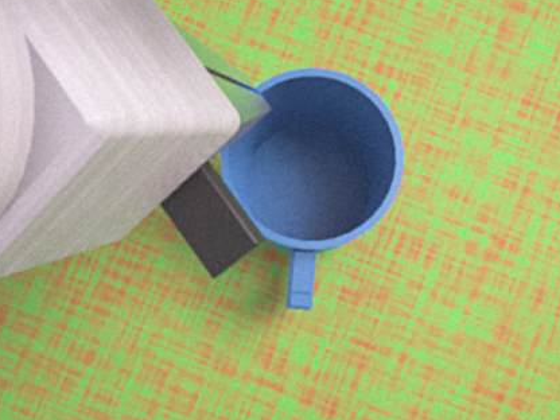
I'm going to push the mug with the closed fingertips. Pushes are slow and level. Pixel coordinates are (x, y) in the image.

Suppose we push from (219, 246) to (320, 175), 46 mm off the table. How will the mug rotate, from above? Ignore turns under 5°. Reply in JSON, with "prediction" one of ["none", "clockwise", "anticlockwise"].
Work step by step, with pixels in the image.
In the image, it goes mostly right.
The center of mass is at (308, 187).
The push's line passes through the center of mass.
Pushing right, through the center of mass, slides it with almost no turn.
Answer: {"prediction": "none"}
